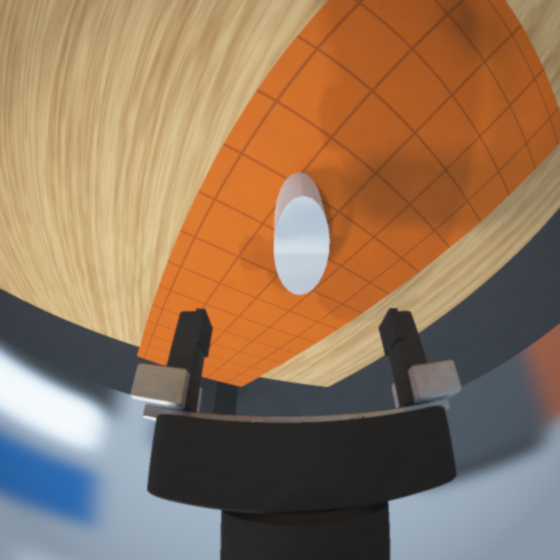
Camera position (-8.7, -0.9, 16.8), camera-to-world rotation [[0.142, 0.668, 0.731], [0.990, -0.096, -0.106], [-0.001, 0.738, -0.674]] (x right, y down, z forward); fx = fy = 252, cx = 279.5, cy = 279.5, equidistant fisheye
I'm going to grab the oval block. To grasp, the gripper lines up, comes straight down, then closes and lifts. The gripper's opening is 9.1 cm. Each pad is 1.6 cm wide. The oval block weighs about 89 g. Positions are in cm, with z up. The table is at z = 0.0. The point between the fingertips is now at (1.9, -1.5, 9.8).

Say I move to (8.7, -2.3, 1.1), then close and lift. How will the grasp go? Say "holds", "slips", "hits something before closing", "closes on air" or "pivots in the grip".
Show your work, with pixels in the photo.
Open fingertips: (243, 281) and (339, 281)
Their height above the table: 1.1 cm
Way in: clear.
Between the pads: nothing. They close 0.4 cm to the side of it.
Answer: closes on air

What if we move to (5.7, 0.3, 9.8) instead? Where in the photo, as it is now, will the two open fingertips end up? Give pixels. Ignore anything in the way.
(259, 350) and (398, 345)

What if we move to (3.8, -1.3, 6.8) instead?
(230, 296) and (369, 296)

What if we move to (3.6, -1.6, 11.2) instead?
(214, 356) and (379, 355)

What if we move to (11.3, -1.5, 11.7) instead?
(250, 402) and (363, 398)
